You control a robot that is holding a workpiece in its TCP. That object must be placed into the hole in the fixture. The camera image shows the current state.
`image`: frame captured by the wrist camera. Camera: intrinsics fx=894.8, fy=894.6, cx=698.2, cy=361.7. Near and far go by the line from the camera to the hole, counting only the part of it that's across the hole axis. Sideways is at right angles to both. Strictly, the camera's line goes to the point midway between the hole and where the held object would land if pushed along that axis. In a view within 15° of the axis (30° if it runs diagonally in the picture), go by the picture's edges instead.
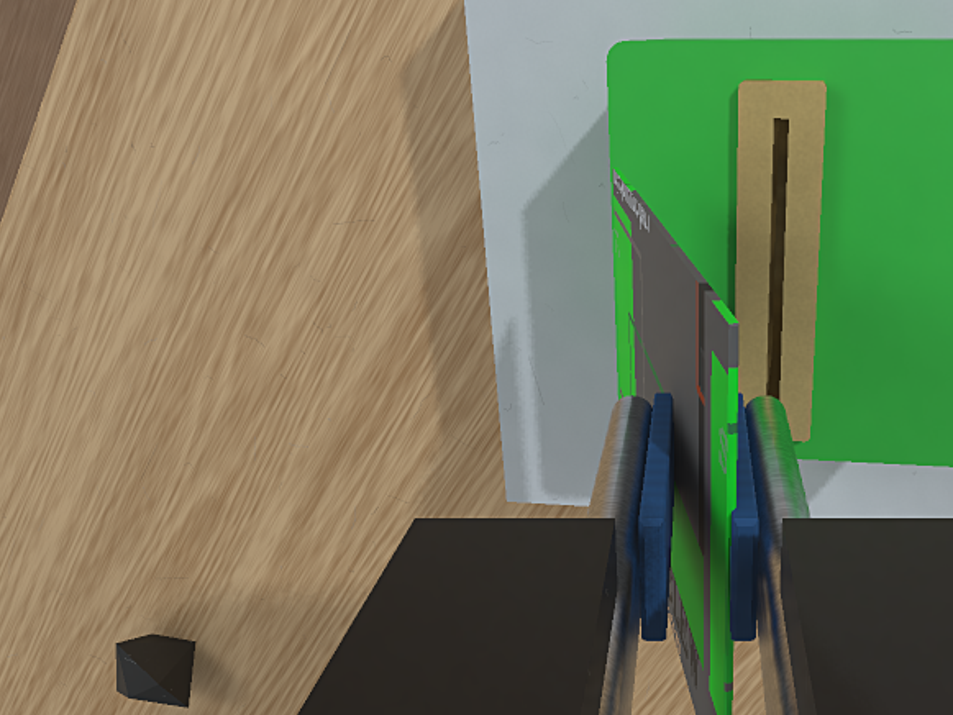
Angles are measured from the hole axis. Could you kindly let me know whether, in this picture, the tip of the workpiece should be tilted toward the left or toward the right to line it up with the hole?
The tip should be tilted toward the right.
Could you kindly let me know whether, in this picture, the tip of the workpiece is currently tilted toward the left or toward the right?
The tip is tilted toward the left.
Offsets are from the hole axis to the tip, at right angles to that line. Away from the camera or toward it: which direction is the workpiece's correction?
Toward the camera.
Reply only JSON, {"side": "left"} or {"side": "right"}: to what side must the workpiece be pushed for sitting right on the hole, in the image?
{"side": "right"}
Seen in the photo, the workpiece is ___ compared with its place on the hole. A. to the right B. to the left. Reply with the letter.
B
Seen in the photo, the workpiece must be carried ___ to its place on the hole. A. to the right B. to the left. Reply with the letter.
A
